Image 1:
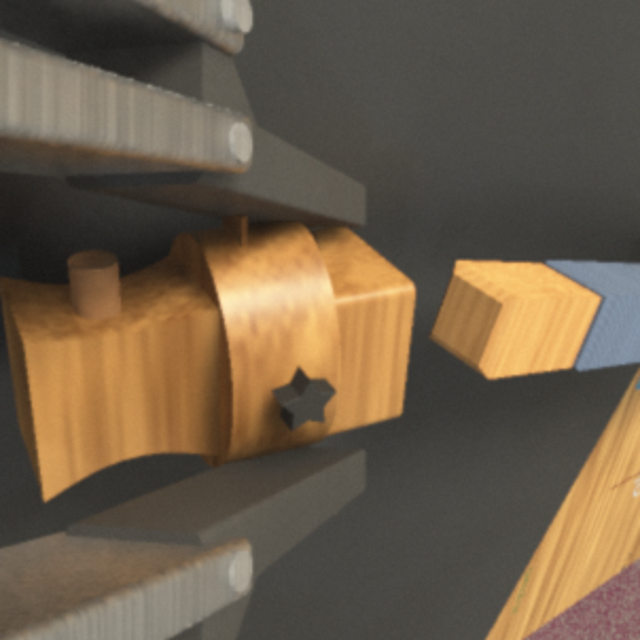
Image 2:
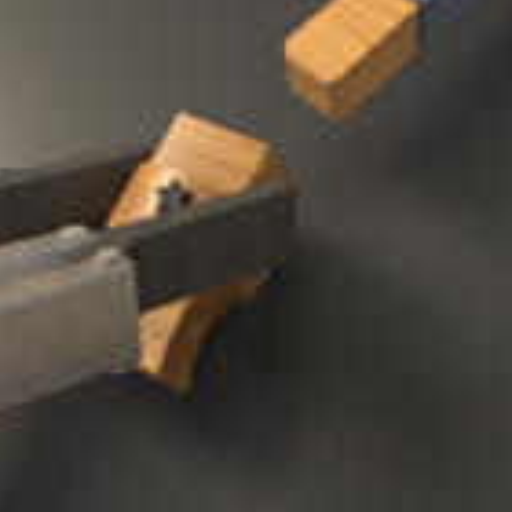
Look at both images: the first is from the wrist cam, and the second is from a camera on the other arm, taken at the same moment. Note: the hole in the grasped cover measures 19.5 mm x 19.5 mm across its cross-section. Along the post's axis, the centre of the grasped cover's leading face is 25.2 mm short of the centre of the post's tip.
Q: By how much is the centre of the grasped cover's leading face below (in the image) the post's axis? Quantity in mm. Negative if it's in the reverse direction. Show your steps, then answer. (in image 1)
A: Leading end at (371, 319), post at (466, 319)
Gap along the axis ≈ 25.2 mm
Pushed straight on, it lands at (459, 315)
Its miss has a component of 4.0 px toward the top of the picture
Scale that way ≈ 4.88 px/mm
Offset = 4.0 / 4.88 = 0.8 mm
So: -0.8
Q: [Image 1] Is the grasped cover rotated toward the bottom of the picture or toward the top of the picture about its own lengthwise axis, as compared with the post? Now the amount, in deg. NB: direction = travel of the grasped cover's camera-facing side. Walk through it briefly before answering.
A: Across its leading end, its midline runs from (365, 381) to (377, 251)
Matched to the post, that would run from (364, 380) to (378, 252)
So it's rolled about 1° toward the top of the picture
So: 1 degree up
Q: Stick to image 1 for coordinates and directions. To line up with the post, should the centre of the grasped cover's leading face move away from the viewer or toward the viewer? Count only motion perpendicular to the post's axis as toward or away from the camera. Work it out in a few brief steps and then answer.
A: Image 1: leading end at (371, 319), post at (466, 319)
Image 2: leading end at (240, 153), post at (308, 87)
Let g be the gap along the axis, d the offset away from image 1's camera, and s the offset downward in image 1
s ≈ -0.8 mm
In image 1 it looks 17.3 mm out along the axis: 0.64 g + 0.77 d = 17.3
In image 2 it looks 23.8 mm out along the axis: 0.92 g + 0.2 d - 0.34 s = 23.8
Solving: g = 25.3 mm, d = 1.5 mm
So: Toward
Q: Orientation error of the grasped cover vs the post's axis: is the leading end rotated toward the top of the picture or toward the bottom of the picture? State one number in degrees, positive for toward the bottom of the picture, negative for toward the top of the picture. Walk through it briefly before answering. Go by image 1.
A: Leading end at (371, 319)
50 mm back along its center line: (79, 376)
If it were straight, that would be at (108, 330)
The difference has a component of 47.0 px toward the bottom of the picture
At about 6.94 px/mm, that's 47.0 / 6.94 = 6.8 mm
Its back end leans asin(6.8 / 50) = 8° that way, so its leading end points toward the top of the picture
So: -8
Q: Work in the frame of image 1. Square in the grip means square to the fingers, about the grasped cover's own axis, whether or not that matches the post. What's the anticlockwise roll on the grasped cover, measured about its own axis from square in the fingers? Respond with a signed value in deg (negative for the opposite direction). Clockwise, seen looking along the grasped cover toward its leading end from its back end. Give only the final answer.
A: -27
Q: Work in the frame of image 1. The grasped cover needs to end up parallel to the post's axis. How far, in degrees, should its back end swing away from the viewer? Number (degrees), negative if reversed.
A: -17
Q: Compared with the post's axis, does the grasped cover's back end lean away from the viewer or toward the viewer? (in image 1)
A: Away
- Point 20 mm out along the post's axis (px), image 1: (397, 322)
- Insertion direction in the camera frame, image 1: [0.65, -0.02, 0.76]
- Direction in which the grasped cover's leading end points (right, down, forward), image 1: [0.83, -0.16, 0.53]
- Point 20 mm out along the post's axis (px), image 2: (253, 135)
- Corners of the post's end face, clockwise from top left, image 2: (285, 56), (325, 84), (330, 117), (291, 89)
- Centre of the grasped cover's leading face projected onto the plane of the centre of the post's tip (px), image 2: (309, 91)
